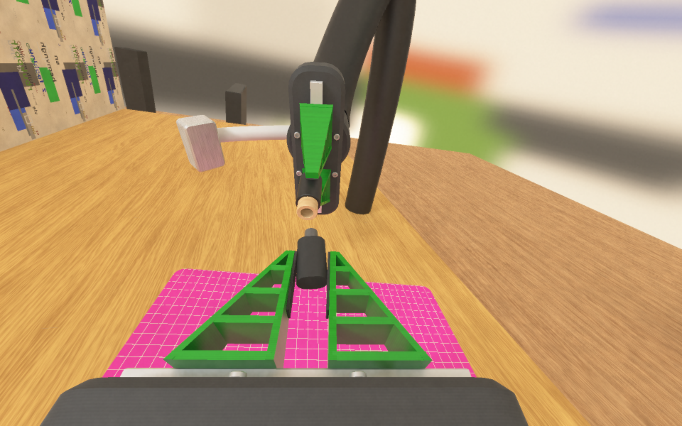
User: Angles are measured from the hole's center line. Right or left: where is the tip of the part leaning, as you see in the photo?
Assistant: left
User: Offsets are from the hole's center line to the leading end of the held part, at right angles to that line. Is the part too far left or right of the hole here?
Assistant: right
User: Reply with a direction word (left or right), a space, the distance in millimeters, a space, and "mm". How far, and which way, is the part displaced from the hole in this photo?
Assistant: right 3.5 mm
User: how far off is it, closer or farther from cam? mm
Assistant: closer, 5.6 mm
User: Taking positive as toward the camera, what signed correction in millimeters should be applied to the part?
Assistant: -5.6 mm
